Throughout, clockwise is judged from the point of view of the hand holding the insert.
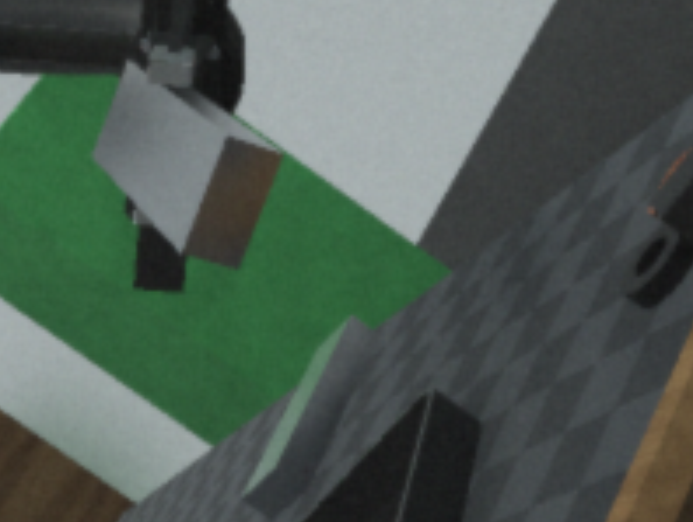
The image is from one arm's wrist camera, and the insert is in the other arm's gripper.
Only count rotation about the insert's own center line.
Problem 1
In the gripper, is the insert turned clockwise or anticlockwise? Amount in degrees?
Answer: anticlockwise, 16.5 deg
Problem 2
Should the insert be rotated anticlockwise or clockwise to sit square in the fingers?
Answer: clockwise
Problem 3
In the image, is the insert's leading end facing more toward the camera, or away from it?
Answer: toward
